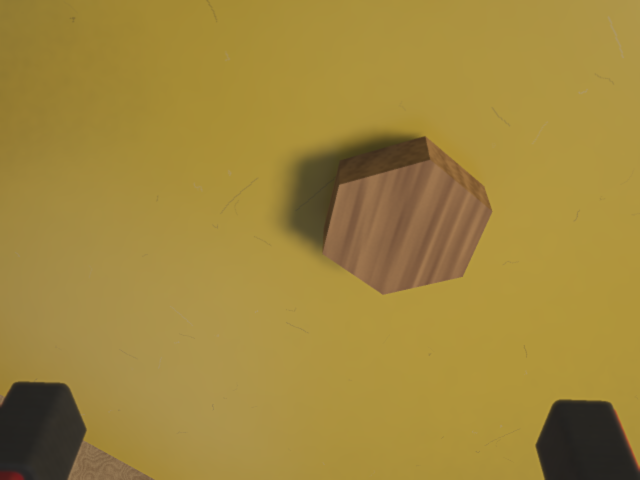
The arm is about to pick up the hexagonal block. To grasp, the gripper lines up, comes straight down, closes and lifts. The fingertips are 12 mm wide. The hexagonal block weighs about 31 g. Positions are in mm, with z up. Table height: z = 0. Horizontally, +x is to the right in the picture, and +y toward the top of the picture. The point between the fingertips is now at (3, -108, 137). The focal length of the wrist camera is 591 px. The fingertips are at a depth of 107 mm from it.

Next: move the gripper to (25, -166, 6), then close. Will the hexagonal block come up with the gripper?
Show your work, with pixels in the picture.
Open fingertips: (278, 224) and (481, 229)
Their height above the table: 6 mm
Way in: clear.
The fingers overlap it by 11 mm from their tips.
Width at the pads: 61 mm
Once gripped, the pads press on it about 10° from head-on.
Weight: about 31 g
Center of mass: (402, 220), 6 mm horizontally from the middle of where it's gripped
The pads can hold that.
Answer: Yes.

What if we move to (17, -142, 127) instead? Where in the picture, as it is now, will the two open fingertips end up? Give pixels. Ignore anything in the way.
(192, 461) and (558, 474)

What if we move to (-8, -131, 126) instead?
(71, 426) and (451, 439)

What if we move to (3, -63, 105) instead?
(78, 101) and (556, 112)

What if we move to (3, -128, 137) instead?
(103, 464) and (520, 479)

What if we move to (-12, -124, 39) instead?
(150, 183) and (406, 189)

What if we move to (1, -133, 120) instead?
(122, 408) and (486, 421)
